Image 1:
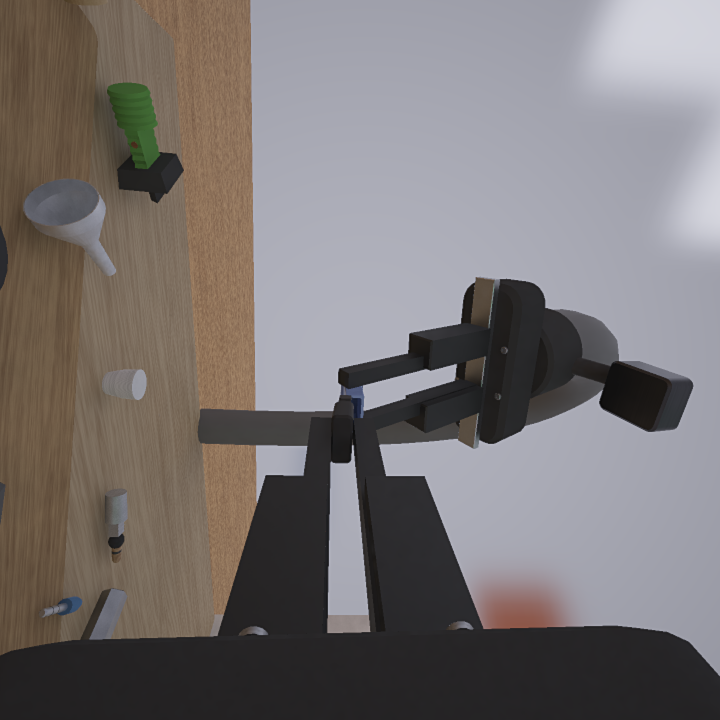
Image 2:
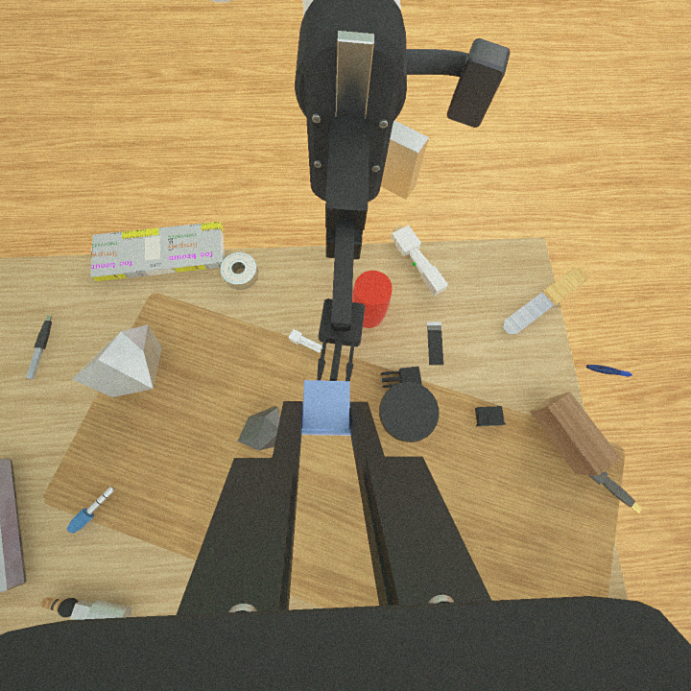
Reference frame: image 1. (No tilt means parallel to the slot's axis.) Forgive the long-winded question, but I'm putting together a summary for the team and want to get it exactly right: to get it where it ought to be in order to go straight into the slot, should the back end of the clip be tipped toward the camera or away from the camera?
Away
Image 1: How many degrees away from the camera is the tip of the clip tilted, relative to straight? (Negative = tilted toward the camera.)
8°
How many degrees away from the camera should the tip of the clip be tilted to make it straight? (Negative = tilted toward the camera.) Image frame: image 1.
-8°
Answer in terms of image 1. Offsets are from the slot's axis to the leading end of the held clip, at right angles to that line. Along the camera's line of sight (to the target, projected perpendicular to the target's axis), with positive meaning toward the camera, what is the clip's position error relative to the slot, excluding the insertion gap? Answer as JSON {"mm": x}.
{"mm": 3.7}
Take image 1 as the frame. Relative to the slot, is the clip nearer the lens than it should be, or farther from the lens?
Nearer
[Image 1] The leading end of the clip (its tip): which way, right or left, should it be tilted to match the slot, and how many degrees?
Left, 4°
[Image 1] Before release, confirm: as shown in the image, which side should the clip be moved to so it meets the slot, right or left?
Right
